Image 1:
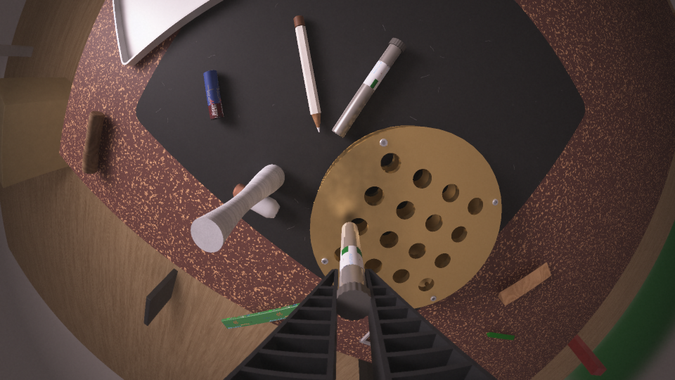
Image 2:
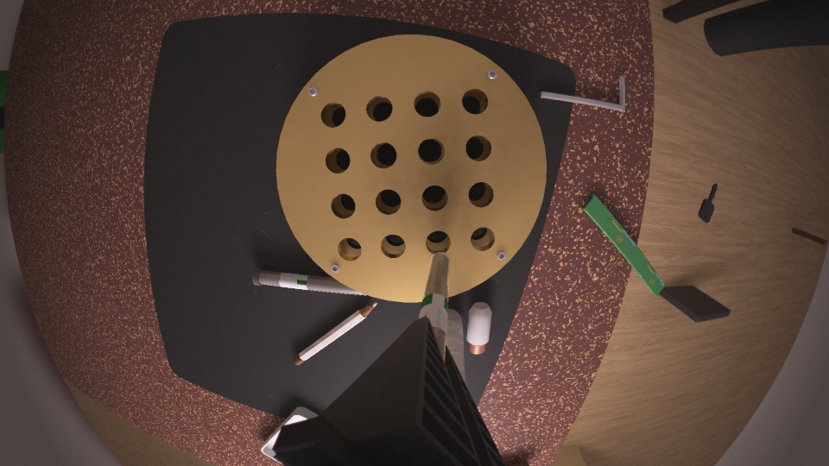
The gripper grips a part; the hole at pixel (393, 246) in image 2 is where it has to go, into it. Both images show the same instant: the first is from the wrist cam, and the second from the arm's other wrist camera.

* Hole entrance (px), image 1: (374, 196)
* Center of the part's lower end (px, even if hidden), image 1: (349, 229)
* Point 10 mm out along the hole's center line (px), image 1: (375, 200)
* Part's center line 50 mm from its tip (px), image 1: (351, 253)
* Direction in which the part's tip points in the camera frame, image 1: [0.01, -0.14, 0.99]
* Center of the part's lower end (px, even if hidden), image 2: (440, 260)
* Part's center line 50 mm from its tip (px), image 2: (435, 301)
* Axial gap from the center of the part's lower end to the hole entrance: 11 mm
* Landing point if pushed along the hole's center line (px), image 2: (439, 254)
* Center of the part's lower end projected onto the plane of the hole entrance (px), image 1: (349, 223)

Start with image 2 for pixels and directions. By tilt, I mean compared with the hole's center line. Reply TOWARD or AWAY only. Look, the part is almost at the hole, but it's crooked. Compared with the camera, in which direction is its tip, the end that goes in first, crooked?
TOWARD

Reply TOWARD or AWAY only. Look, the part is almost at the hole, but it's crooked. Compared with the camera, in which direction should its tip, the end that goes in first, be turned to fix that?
AWAY

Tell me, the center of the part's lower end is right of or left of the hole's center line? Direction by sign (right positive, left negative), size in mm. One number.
+31

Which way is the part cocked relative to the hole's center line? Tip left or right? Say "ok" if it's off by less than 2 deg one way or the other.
Right

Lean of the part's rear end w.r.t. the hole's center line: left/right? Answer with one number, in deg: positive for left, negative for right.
+6

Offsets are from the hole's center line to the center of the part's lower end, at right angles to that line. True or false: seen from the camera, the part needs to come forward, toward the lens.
True

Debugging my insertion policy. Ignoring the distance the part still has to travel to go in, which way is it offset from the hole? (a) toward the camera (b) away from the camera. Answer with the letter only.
b

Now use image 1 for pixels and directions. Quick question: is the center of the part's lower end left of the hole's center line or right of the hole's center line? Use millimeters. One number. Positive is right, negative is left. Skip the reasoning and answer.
-25

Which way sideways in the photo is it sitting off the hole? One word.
left
